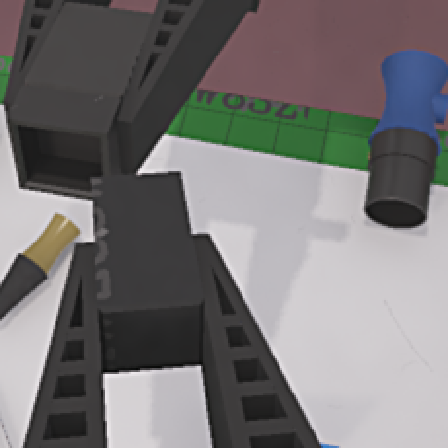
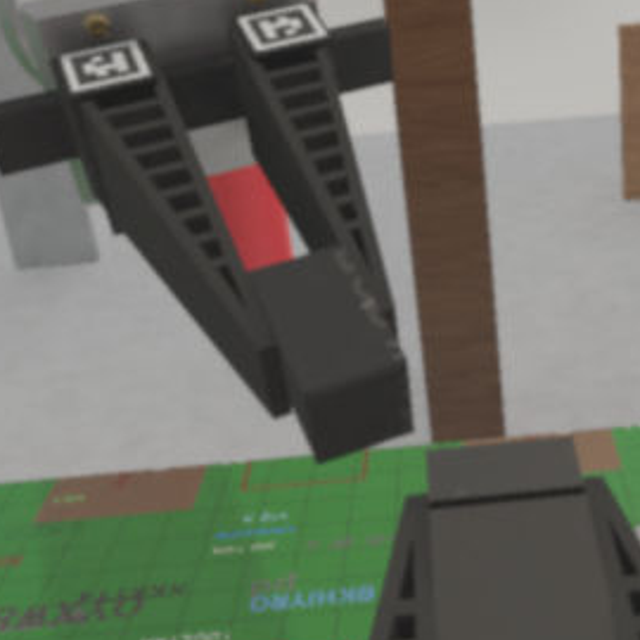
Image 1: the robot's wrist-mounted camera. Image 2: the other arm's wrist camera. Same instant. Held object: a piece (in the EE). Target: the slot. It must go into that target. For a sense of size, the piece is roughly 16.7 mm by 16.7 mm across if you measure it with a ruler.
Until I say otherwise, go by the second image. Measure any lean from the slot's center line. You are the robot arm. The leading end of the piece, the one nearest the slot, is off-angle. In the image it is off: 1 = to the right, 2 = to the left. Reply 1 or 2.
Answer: 1

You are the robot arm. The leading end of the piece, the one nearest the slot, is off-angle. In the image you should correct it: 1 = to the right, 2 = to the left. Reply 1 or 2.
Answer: 2

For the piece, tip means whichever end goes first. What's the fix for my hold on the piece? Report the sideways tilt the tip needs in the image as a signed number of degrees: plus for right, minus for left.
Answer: -19°

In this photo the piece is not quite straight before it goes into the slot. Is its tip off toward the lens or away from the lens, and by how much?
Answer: Away from the lens, 7°

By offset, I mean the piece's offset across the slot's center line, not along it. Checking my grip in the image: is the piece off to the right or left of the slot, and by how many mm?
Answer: Left, 20.5 mm

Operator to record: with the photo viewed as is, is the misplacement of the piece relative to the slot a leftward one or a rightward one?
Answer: Leftward

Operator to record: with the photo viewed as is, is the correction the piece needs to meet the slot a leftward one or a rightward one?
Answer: Rightward

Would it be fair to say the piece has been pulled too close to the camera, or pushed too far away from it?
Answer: pulled

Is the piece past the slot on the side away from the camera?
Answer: No

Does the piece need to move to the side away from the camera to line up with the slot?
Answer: Yes
